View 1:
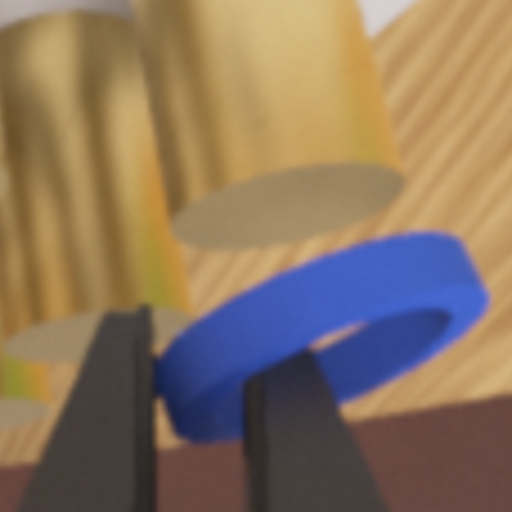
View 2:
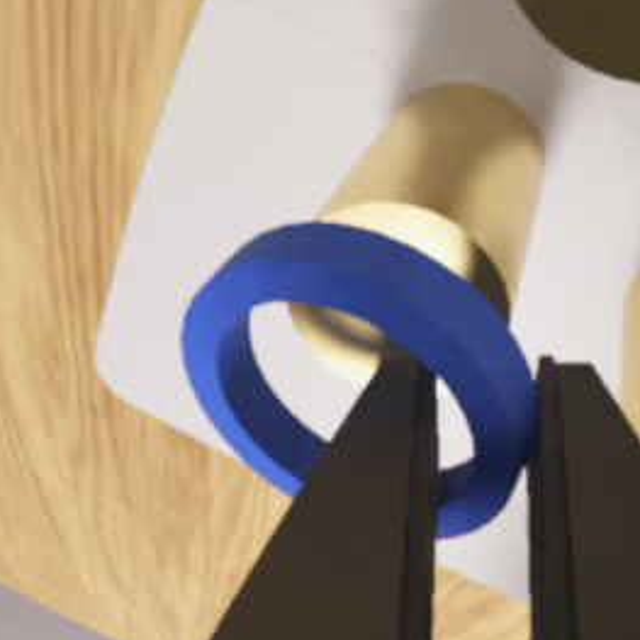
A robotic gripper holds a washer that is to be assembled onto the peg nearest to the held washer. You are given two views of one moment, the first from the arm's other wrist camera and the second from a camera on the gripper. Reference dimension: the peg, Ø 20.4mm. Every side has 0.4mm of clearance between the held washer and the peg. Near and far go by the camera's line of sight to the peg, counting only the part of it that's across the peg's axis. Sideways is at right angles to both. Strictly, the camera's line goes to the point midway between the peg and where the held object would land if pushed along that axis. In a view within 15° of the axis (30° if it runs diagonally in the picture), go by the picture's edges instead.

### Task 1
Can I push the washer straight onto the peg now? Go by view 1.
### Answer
No. Swing the washer's tail end 11° left and 3° away from the camera, pivoting on its leading end. Then slide it straight on.
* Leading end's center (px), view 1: (309, 315)
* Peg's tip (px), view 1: (288, 209)
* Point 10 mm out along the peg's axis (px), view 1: (312, 322)
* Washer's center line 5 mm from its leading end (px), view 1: (332, 369)
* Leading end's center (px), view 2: (367, 374)
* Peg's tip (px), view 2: (394, 308)
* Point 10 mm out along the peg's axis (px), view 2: (363, 379)
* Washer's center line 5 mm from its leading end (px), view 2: (338, 418)
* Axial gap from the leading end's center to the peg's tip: 9.4 mm
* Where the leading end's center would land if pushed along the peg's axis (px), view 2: (396, 308)
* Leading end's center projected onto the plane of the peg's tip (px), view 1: (286, 209)
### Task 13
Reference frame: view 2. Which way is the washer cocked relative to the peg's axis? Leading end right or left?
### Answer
Right
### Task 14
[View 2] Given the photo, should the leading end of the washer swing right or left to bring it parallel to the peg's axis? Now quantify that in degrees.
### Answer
Left, 8°
